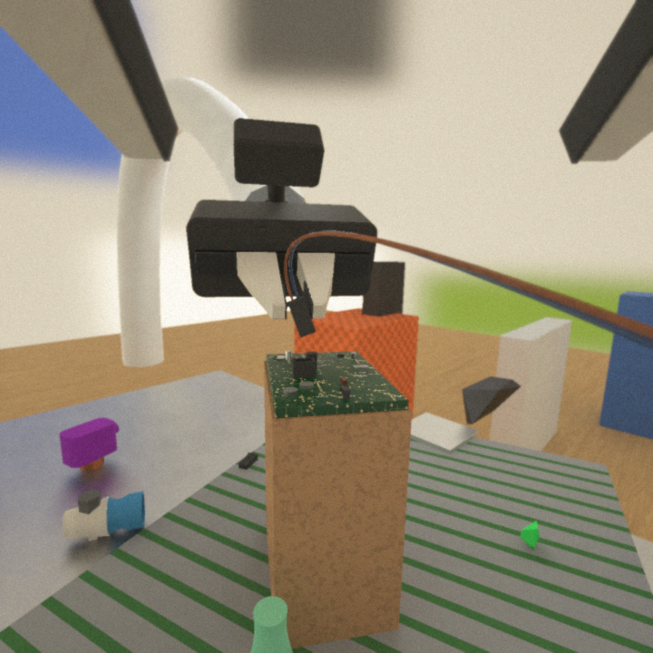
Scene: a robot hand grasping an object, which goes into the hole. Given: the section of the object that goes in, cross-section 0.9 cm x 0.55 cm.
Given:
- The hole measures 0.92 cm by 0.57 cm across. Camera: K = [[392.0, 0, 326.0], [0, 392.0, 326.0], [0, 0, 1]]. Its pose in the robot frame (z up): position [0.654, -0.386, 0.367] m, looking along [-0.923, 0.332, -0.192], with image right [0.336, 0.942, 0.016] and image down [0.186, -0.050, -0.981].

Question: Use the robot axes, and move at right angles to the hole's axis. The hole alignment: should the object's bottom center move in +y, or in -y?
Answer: -y

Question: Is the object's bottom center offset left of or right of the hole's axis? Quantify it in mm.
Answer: Right, 2.1 mm

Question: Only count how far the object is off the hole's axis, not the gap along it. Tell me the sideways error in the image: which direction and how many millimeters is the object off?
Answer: Right, 2.1 mm

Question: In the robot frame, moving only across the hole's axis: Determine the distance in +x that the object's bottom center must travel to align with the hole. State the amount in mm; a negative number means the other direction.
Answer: -3.2

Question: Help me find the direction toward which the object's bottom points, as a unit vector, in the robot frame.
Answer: [0.03, 0.34, -0.94]

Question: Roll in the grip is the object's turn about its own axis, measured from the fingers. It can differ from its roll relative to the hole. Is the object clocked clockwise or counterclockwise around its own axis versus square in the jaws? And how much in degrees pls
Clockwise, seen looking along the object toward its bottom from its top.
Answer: Unclear from this view: somewhere between 22.0° clockwise and 7.0° counterclockwise. I'd look again from closer, or from another side.

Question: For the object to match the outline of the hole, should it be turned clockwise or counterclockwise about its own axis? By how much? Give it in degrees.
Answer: Can't tell exactly from this view: probably between 15.0° clockwise and 14.0° counterclockwise. A closer look or another angle would help.

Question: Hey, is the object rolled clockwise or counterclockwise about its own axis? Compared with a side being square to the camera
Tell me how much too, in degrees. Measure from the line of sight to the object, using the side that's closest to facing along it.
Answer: Hard to tell from this view: probably between 12.0° clockwise and 17.0° counterclockwise. A closer look or another angle would help.

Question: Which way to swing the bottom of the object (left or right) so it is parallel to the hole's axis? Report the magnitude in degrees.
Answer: Left, 19.7°

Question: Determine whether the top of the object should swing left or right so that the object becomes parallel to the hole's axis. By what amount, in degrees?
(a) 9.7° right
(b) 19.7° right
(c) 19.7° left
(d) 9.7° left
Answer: b

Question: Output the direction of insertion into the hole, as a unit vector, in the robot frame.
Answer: [0.00, 0.00, -1.00]

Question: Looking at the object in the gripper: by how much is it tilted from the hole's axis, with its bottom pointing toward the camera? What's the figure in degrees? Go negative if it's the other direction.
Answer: -4.2

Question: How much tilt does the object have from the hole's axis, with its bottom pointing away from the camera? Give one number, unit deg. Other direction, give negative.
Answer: 4.2

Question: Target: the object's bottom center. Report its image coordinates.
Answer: (307, 333)

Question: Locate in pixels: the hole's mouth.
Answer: (303, 359)

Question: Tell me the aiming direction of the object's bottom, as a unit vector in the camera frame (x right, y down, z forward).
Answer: [0.32, 0.91, 0.27]

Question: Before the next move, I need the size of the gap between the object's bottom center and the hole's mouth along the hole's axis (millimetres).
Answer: 15.6 mm
